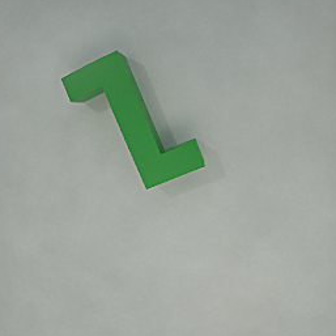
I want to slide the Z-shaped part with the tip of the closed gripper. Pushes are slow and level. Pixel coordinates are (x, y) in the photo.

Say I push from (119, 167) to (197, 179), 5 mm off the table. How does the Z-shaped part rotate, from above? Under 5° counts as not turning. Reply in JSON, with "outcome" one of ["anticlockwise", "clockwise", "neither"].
{"outcome": "anticlockwise"}
